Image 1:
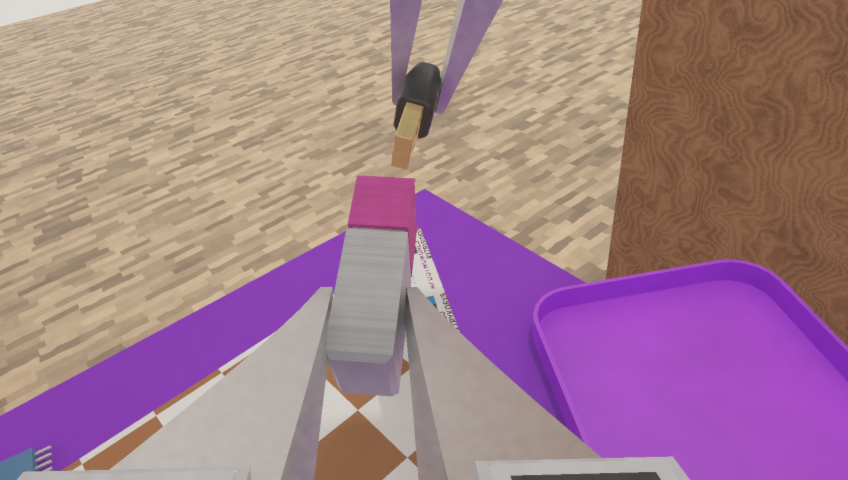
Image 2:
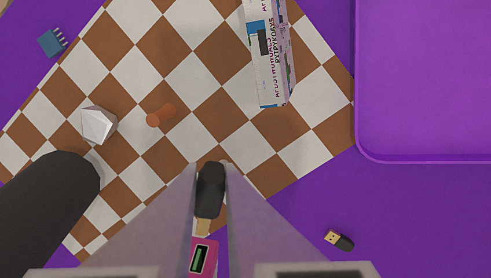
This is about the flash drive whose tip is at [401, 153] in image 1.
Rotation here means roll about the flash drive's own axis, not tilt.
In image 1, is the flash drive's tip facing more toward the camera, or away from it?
Toward
